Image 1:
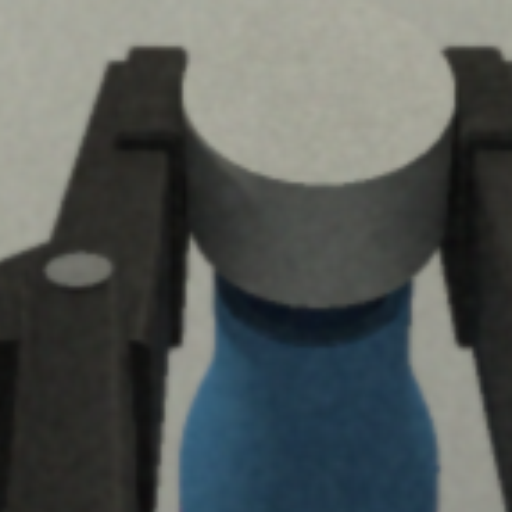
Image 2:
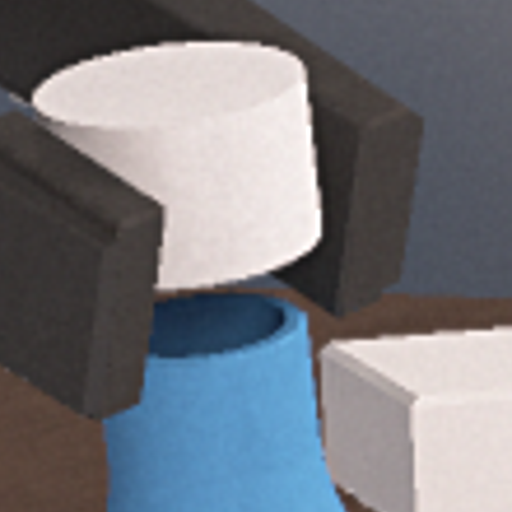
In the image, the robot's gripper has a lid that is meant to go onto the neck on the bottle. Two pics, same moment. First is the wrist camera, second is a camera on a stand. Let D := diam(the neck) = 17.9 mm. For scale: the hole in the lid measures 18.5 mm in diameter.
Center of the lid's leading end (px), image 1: (316, 209)
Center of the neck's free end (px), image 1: (313, 265)
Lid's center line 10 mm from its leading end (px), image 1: (318, 123)
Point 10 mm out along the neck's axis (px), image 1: (315, 184)
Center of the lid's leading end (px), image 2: (187, 246)
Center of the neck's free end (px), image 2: (199, 327)
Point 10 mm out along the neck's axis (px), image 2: (185, 214)
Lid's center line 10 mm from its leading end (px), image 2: (174, 132)
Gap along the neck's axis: 7.2 mm
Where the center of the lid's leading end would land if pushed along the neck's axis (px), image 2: (197, 327)
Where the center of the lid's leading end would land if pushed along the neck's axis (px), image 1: (314, 267)
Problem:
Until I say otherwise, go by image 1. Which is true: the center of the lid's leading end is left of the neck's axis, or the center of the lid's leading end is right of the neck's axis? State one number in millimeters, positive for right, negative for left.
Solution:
0.1
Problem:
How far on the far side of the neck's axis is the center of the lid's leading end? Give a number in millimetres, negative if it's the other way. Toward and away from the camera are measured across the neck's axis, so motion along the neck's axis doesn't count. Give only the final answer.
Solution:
-0.1
